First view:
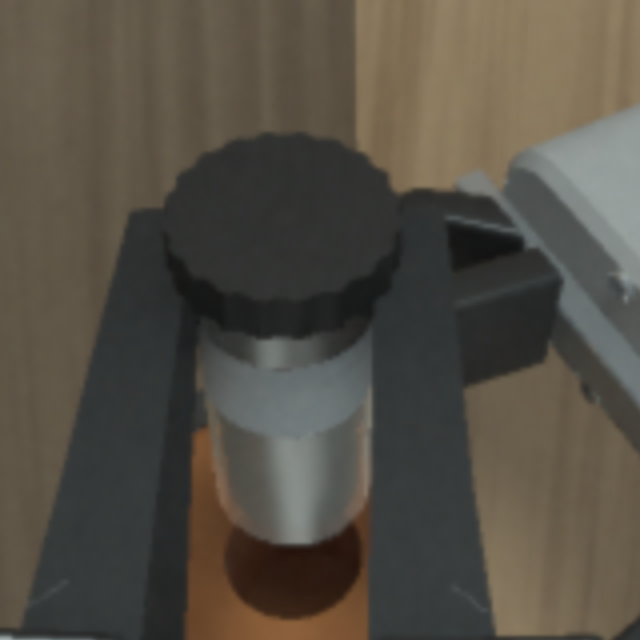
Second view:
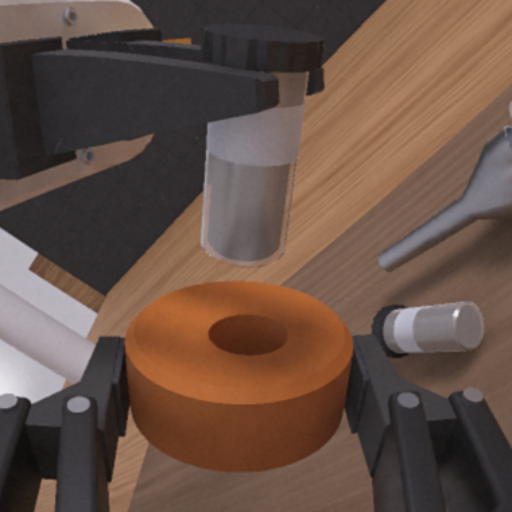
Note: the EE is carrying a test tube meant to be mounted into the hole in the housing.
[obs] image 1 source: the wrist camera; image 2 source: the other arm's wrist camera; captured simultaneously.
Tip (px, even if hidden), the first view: (293, 484)
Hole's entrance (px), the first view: (293, 555)
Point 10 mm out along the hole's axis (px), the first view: (284, 522)
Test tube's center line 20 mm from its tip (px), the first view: (288, 377)
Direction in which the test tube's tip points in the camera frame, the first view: [-0.06, 0.71, 0.70]
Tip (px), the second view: (242, 248)
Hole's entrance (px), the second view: (248, 333)
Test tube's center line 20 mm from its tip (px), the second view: (252, 156)
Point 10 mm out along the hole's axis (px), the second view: (249, 294)
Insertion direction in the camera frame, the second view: [0.00, 0.93, 0.37]
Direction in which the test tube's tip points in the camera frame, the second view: [-0.06, 0.87, 0.48]
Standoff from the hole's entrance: 21.5 mm
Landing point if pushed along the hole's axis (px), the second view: (240, 337)
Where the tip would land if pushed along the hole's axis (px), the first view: (311, 560)
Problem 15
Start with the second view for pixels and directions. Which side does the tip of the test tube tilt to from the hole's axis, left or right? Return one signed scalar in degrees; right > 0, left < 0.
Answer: -4
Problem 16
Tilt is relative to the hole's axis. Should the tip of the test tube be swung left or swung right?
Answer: It should be swung right.
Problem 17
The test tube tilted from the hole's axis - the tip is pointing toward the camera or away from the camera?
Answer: Away
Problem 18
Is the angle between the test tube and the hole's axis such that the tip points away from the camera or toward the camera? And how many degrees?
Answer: 7° away
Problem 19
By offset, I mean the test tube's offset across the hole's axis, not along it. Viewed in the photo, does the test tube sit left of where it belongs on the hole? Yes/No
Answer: Yes
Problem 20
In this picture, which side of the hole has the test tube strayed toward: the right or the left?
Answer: It has strayed toward the left.
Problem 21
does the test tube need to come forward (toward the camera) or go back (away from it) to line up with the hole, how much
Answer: back, 1.8 mm
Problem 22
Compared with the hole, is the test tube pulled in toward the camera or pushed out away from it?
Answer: Pulled in
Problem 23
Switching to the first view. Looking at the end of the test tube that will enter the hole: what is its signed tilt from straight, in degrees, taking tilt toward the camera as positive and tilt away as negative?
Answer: 5°
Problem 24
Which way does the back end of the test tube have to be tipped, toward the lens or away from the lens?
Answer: Toward the lens
